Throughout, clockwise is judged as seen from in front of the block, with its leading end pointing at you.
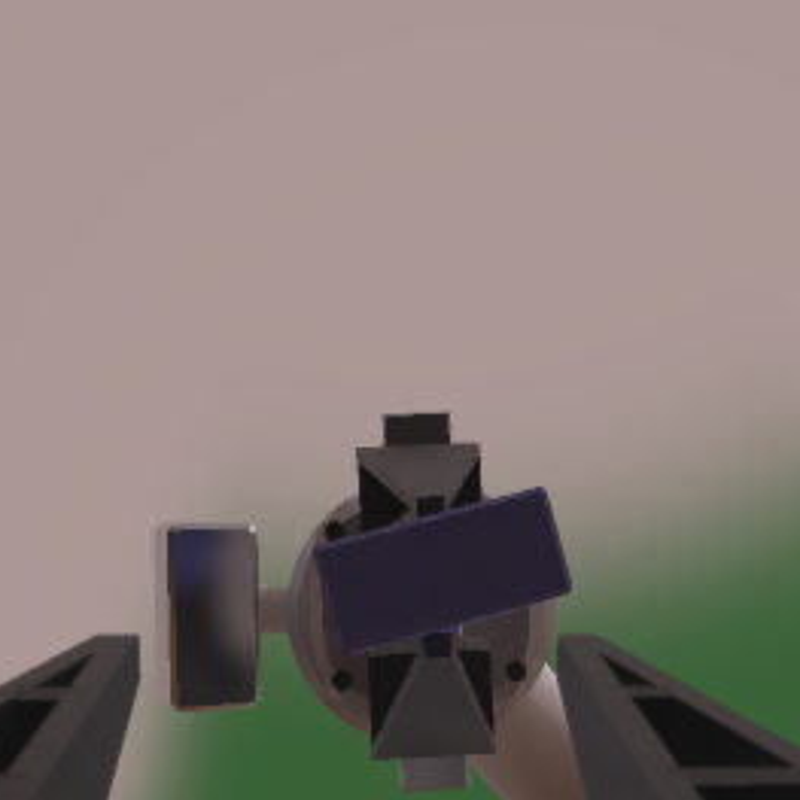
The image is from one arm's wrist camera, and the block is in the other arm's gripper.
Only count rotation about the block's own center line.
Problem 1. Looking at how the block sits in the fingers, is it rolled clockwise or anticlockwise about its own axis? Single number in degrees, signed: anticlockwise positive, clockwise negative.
12
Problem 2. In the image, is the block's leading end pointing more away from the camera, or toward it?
toward
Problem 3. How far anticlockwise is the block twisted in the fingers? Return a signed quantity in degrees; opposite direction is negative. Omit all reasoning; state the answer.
12
